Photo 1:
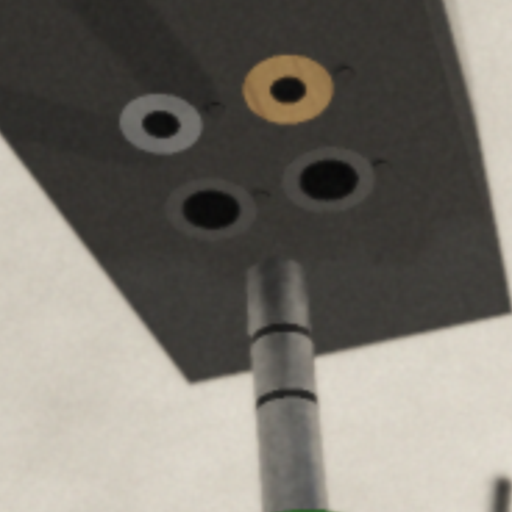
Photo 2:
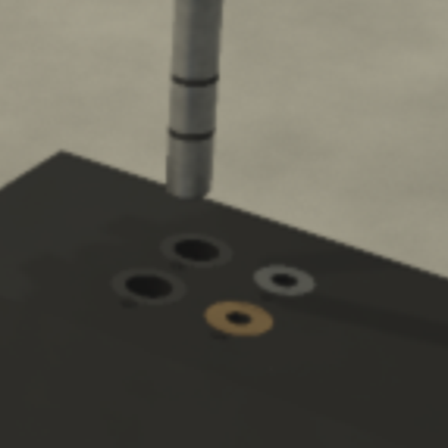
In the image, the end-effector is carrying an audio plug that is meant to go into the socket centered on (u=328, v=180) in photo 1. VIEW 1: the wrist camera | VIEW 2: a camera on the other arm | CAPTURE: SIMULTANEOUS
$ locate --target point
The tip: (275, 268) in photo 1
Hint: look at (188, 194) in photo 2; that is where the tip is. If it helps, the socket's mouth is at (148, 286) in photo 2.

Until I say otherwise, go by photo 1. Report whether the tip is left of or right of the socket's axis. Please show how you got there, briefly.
Tip at (275, 268), socket at (328, 180)
Gap along the axis ≈ 12.0 mm
Pushed straight in, it lands at (272, 187)
Its miss has a component of 56.0 px left
Scale that way ≈ 8.87 px/mm
Offset = 56.0 / 8.87 = 6.3 mm
Answer: left
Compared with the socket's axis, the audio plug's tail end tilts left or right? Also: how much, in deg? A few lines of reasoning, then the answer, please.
Tip at (275, 268)
20 mm back along its center line: (289, 435)
If it were straight, that would be at (280, 428)
The difference has a component of 8.4 px right
At about 10.41 px/mm, that's 8.4 / 10.41 = 0.8 mm
Its tail end leans asin(0.8 / 20) = 2° that way, so its tip points left
Answer: right, 2°
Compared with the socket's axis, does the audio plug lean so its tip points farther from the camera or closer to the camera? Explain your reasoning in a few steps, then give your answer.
If it were straight, the audio plug would be seen about 50° from end-on
It's seen about 55° from end-on
Its tail end leans 55 - 50 = 5° farther from the camera, so its tip points closer to the camera
Answer: closer
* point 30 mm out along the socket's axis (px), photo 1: (344, 403)
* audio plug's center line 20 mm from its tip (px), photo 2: (195, 52)
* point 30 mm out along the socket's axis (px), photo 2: (176, 81)
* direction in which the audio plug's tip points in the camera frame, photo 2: [0.01, 0.79, 0.61]
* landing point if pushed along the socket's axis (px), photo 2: (176, 272)
